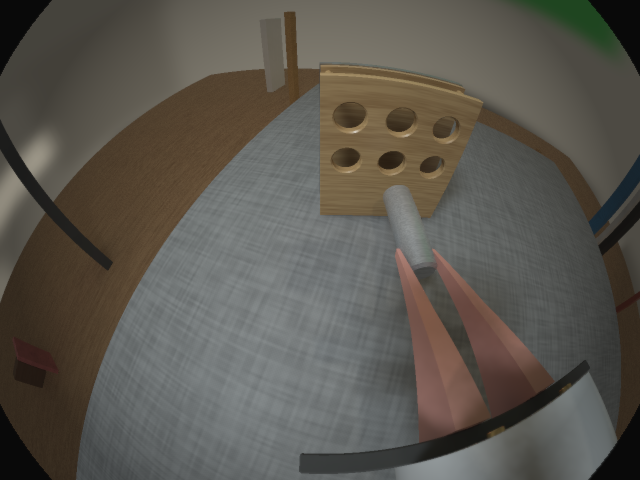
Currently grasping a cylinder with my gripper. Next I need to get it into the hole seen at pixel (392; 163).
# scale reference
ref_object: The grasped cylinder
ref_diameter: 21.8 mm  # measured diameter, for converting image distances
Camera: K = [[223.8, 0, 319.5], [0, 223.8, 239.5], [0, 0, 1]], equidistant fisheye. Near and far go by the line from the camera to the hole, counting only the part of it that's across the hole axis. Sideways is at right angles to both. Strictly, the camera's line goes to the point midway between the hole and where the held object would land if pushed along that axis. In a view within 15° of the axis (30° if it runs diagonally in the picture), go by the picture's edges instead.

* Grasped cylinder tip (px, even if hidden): x=395, y=193
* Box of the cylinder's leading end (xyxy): [384, 185, 406, 201]
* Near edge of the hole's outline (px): x=388, y=152
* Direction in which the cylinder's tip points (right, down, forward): [-0.04, -0.82, 0.57]
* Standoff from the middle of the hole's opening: 21 mm
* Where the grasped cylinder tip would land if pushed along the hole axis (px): x=390, y=176
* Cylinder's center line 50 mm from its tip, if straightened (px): x=410, y=249
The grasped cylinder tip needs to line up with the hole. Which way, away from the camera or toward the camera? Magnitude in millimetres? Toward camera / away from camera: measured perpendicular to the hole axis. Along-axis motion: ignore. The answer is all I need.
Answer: Toward, 12 mm
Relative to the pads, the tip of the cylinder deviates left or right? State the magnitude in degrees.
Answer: Left, 3°
